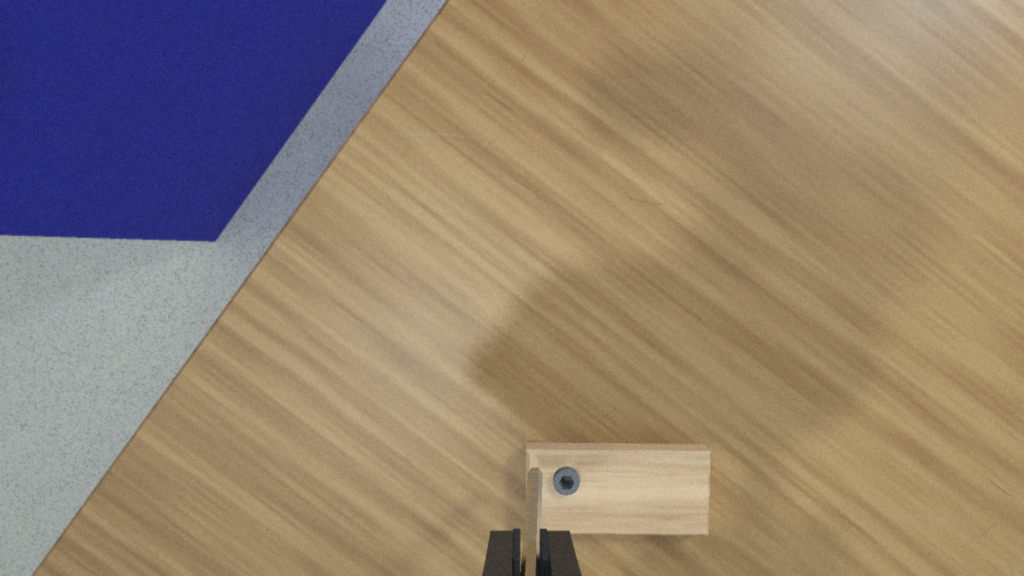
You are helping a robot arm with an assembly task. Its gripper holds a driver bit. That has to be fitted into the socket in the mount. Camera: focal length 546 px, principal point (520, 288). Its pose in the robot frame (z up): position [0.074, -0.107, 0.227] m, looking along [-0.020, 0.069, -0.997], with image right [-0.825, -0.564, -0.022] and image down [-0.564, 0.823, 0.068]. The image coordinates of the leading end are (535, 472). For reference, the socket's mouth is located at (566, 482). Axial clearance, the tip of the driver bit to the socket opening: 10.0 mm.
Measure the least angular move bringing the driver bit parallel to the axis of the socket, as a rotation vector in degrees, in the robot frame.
[5, 1, 0]
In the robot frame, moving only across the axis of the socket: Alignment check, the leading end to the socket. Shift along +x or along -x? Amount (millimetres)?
15 mm -x
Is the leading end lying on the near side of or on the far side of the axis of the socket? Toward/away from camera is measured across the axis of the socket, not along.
near side
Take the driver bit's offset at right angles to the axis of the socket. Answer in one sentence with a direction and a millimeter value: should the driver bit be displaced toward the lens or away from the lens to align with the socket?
It should be displaced 9 mm away from the lens.
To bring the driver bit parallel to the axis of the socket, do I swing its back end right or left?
right
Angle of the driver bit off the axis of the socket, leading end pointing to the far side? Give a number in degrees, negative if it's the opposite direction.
-5
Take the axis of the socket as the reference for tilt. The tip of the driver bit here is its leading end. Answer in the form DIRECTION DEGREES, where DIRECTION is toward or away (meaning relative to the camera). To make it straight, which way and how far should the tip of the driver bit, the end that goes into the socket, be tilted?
away 5
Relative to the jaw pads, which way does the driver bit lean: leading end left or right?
right
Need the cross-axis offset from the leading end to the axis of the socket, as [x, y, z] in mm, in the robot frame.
[-15.1, -0.5, 0.0]
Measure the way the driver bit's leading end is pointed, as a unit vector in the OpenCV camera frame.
[0.05, -0.15, 0.99]
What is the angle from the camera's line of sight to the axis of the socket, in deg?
24
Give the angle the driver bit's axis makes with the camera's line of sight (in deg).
27
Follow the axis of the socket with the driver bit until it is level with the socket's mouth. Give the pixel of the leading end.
(535, 462)
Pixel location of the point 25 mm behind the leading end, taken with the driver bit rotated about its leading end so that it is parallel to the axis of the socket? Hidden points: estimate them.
(535, 502)
